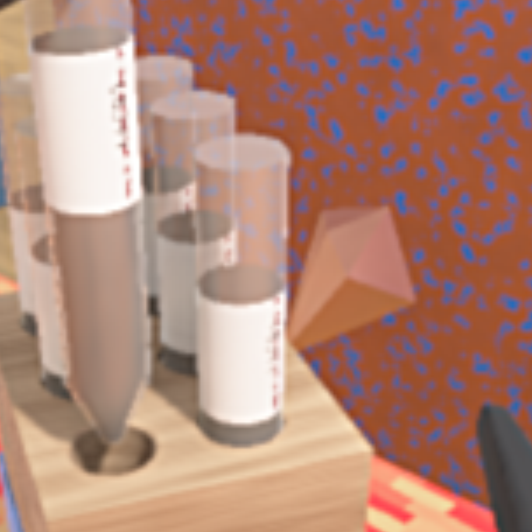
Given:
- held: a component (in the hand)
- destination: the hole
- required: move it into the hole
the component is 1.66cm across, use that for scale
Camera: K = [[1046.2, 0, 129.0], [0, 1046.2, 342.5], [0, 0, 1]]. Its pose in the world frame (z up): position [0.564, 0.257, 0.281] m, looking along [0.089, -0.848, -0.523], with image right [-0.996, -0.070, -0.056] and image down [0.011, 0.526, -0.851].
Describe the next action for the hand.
It's lined up and straight, so push it straight in.

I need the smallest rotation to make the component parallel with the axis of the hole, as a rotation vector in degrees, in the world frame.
[0, 0, 0]

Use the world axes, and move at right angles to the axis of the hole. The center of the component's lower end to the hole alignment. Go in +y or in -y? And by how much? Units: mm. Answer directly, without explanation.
+y, 0.1 mm

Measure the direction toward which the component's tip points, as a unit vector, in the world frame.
[0.00, 0.00, -1.00]

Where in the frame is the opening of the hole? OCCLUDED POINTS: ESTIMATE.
(112, 447)

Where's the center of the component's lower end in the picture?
(113, 438)

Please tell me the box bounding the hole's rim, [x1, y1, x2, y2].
[69, 421, 155, 474]

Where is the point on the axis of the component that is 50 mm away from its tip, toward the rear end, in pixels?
(93, 207)

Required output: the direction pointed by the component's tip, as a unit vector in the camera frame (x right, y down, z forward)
[0.06, 0.85, 0.52]

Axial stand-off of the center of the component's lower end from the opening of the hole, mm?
2.0 mm

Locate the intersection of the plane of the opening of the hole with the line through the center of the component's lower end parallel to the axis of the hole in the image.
(113, 446)

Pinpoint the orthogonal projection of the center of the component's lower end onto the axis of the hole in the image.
(111, 439)
